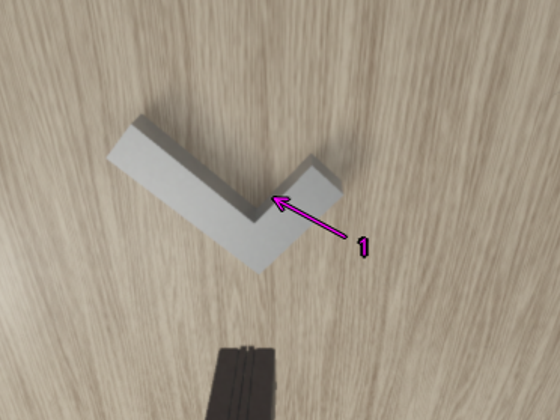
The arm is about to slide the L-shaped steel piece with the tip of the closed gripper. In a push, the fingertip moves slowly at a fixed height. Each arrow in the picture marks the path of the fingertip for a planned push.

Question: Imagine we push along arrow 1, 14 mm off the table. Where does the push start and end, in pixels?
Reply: From [344, 236] to [274, 198]

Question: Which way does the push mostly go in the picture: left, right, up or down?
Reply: left

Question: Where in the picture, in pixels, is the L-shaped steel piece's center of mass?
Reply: [232, 199]

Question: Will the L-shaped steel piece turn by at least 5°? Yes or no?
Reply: Yes
